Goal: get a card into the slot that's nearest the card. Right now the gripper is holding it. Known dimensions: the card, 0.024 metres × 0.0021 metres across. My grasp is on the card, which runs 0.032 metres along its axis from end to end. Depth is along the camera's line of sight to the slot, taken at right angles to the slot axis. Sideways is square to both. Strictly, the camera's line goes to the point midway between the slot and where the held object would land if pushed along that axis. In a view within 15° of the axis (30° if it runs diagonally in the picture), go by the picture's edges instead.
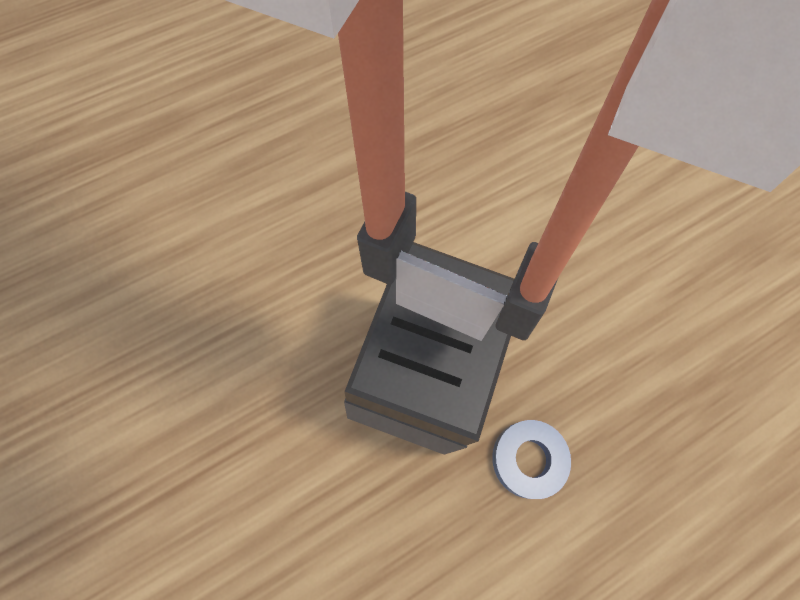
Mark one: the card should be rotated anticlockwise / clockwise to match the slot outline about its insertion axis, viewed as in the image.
anticlockwise
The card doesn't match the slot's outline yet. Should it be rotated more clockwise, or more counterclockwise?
It should be rotated more counterclockwise.
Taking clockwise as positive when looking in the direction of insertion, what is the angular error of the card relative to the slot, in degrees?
5°
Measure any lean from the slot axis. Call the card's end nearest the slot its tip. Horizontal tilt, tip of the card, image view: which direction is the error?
Right
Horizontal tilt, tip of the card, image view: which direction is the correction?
Left
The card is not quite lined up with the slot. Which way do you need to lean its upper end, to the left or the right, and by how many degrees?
To the right, 3°
